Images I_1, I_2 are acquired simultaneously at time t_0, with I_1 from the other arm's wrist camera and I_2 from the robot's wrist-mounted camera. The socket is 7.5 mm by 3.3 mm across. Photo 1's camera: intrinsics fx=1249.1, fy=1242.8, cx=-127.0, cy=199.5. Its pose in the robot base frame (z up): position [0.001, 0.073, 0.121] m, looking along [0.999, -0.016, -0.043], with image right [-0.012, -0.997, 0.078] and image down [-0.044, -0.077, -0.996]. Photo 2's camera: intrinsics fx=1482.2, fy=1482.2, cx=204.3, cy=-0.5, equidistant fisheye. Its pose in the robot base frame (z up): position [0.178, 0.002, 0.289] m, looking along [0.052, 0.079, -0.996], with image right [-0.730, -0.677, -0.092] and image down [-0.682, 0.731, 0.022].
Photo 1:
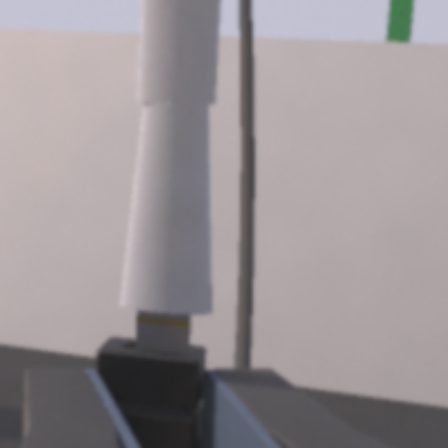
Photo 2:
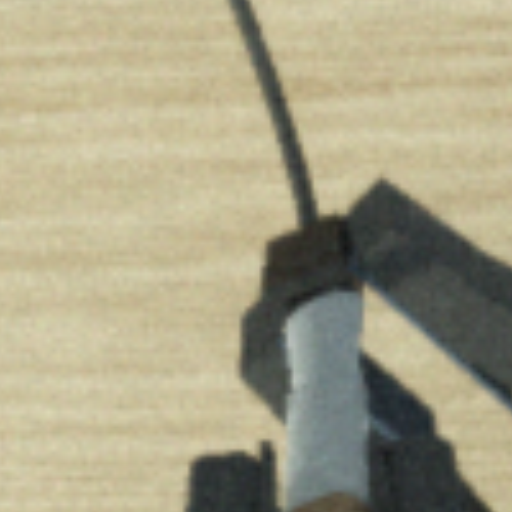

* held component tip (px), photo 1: (163, 348)
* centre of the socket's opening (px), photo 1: (151, 347)
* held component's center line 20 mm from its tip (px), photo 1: (171, 183)
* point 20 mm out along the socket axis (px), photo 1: (160, 183)
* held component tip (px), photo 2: (324, 303)
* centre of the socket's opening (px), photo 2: (311, 302)
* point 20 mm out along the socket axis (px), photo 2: (311, 356)
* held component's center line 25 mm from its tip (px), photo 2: (325, 373)
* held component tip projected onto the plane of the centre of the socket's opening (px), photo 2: (324, 303)
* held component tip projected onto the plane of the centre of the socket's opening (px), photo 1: (163, 349)
